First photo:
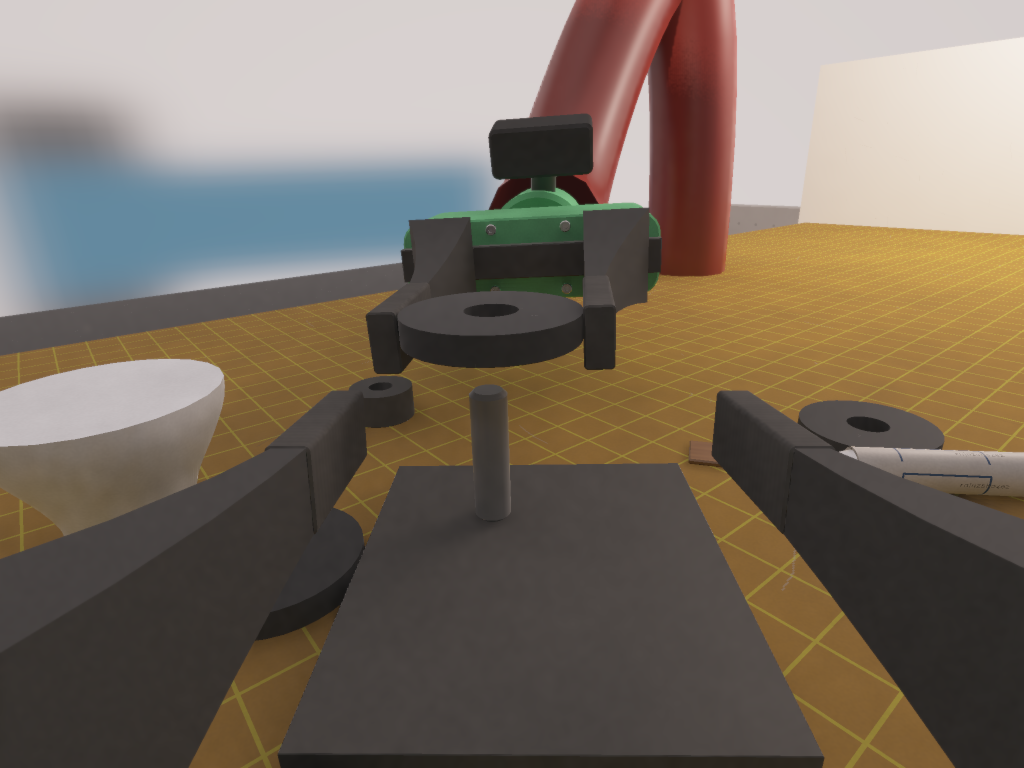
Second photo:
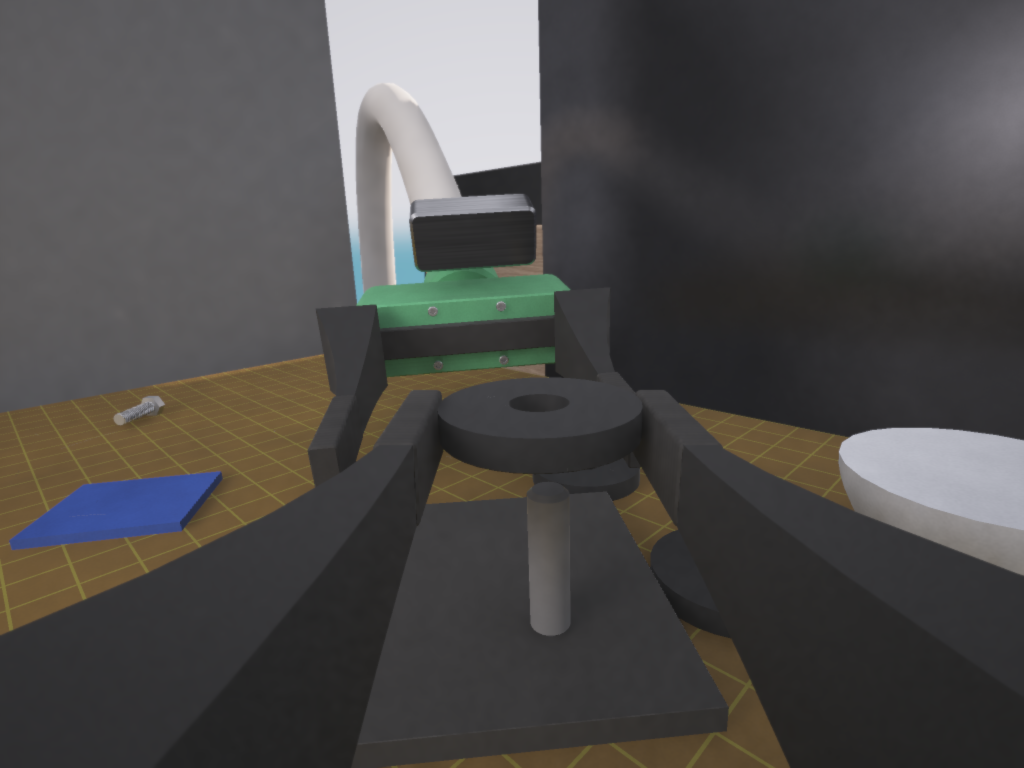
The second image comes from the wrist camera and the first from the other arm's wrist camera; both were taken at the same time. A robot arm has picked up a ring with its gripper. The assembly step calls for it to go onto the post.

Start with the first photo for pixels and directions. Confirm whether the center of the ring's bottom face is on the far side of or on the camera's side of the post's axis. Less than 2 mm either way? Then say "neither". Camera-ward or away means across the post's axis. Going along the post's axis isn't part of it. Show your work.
The first photo: bottom at [492, 338], post at [488, 389]
The second photo: bottom at [539, 433], post at [547, 488]
Let g be the gap along the axis, d the offset away from the first photo's camera, and s the offset to the right in the first photo
s ≈ 1.7 mm
In the first photo it looks 13.8 mm out along the axis: 0.93 g + 0.36 d = 13.8
In the second photo it looks 13.6 mm out along the axis: 0.9 g - 0.43 d - 0.09 s = 13.6
Solving: g = 15.0 mm, d = -0.5 mm
Answer: neither
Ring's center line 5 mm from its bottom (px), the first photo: [491, 320]
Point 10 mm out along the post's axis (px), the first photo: [486, 355]
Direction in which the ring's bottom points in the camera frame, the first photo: [0.03, 0.93, 0.35]
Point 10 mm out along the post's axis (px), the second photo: [547, 452]
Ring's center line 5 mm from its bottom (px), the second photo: [539, 413]
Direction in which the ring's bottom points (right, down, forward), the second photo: [0.03, 0.97, 0.26]
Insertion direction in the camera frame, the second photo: [0.03, 0.97, 0.26]
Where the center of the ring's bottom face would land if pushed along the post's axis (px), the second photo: [540, 488]
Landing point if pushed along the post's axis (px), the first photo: [494, 390]
